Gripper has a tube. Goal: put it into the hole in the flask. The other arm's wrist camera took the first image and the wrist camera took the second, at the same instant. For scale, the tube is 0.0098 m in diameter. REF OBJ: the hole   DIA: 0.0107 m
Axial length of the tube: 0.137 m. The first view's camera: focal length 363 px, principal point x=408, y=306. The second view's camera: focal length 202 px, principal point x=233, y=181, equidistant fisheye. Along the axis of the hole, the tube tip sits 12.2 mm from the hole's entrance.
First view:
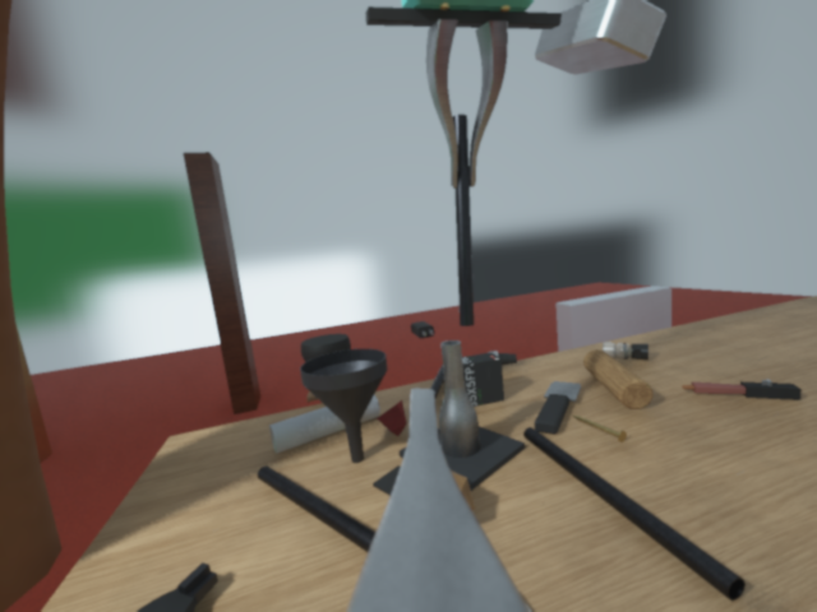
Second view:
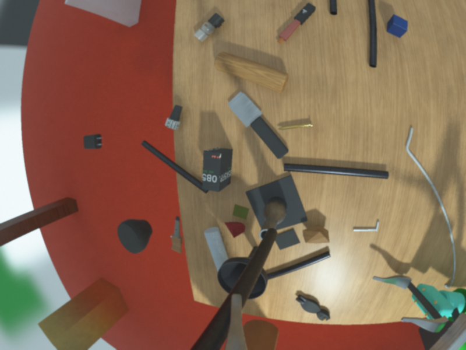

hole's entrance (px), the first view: x=450, y=342
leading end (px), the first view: x=466, y=325
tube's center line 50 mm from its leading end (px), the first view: x=464, y=251
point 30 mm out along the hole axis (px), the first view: x=446, y=300
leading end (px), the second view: x=272, y=233
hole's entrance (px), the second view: x=266, y=235
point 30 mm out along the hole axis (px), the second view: x=259, y=252
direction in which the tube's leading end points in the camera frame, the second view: [0.36, -0.16, 0.92]
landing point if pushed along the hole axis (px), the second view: x=274, y=227
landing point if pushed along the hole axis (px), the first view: x=468, y=342
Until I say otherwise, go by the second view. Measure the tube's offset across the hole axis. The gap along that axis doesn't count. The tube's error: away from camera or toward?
Toward the camera.
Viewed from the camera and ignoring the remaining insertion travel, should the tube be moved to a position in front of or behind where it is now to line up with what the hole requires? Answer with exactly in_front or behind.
behind
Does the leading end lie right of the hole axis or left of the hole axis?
right
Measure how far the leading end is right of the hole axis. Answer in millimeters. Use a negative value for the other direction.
4
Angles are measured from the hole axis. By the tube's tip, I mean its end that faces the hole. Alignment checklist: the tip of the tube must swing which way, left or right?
left
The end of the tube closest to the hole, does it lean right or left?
It leans right.
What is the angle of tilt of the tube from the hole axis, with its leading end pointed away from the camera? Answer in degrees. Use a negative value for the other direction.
3.8
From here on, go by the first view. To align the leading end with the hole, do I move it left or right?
left
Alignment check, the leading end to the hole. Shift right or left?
left
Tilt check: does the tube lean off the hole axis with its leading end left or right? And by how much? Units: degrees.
left, 3.1°
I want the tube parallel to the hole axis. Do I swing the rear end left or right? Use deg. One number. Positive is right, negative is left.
-3.1
